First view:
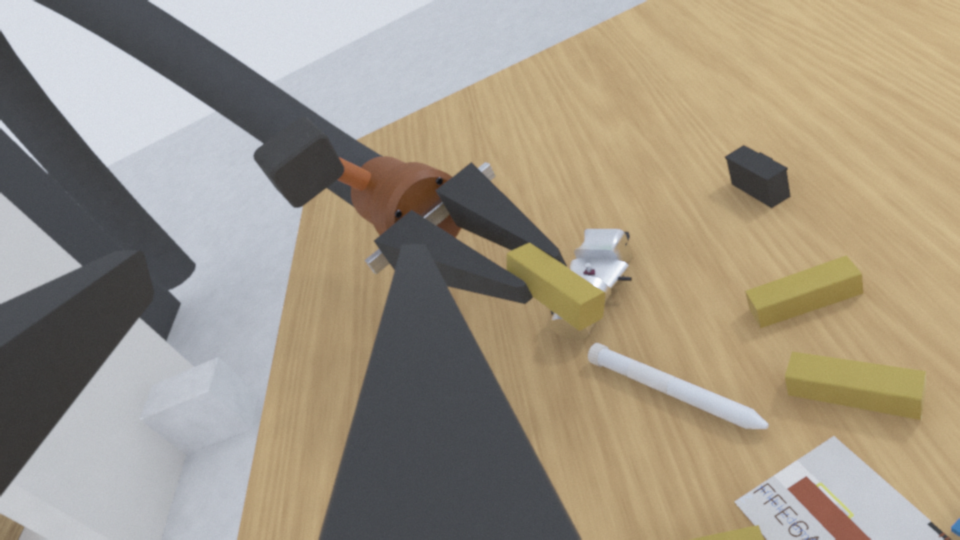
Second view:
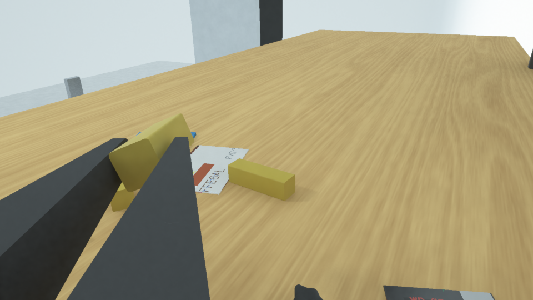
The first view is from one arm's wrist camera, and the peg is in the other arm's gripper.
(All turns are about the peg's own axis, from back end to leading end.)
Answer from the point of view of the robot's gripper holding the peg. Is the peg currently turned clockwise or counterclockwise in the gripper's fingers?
Counterclockwise

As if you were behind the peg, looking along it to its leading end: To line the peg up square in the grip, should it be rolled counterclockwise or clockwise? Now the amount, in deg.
21° clockwise

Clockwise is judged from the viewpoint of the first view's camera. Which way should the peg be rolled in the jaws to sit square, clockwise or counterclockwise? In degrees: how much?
21° counterclockwise
